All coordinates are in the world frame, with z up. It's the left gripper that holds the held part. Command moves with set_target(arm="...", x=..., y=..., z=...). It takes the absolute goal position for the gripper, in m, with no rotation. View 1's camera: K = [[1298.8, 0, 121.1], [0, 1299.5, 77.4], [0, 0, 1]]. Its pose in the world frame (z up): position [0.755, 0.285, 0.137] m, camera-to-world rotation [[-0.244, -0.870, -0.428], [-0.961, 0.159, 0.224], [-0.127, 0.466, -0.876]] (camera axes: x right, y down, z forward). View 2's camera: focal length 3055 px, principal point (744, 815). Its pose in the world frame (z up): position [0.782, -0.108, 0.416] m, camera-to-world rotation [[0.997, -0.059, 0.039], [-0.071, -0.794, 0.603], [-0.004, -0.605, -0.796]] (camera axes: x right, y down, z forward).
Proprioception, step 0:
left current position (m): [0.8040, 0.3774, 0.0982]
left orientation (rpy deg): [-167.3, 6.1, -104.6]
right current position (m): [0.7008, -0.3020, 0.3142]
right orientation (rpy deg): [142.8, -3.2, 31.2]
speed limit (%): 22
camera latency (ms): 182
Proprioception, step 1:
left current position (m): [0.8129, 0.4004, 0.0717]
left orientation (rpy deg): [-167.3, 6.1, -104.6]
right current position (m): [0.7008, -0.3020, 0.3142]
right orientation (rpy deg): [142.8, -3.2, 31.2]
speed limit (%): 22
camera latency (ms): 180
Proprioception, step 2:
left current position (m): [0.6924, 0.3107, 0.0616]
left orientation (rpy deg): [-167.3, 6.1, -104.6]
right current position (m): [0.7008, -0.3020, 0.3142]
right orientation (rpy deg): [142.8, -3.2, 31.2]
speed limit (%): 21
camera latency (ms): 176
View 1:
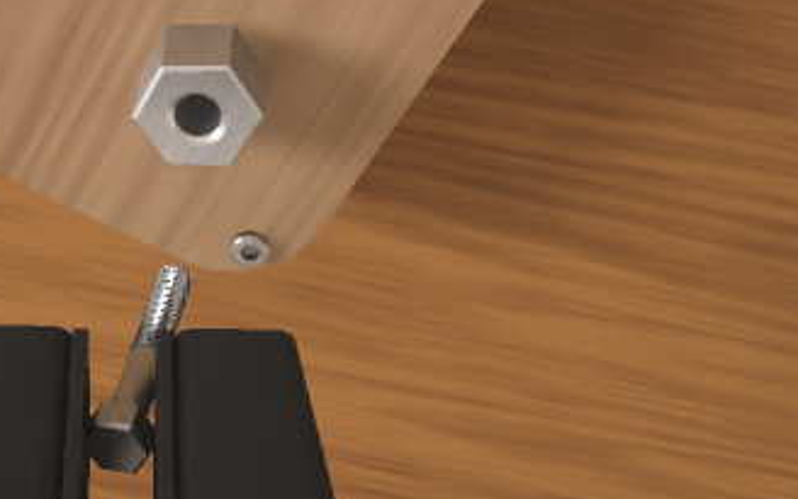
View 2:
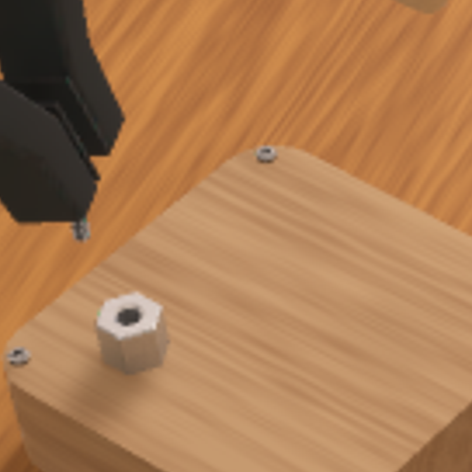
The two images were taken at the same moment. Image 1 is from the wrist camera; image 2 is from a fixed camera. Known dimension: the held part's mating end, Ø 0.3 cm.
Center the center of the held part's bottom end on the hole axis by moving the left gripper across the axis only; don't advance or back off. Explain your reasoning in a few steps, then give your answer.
Now at [0.6924, 0.3107, 0.0616]
Move by [0.0054, -0.0017, 0.0000]
x: 0.6924 + 0.0054 = 0.6978
y: 0.3107 - 0.0017 = 0.3090
z: 0.0616 + 0.0000 = 0.0616
Answer: set_target(arm="left", x=0.6978, y=0.3090, z=0.0616)
